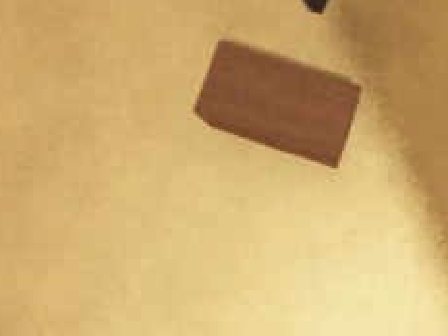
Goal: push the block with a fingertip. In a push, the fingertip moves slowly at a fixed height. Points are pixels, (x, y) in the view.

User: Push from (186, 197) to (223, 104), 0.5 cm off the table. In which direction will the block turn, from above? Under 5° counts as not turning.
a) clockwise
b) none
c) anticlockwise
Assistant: a

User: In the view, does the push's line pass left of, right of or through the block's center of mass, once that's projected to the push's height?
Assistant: Left of it

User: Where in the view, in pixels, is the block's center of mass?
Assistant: (281, 108)

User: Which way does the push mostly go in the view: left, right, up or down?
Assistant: up
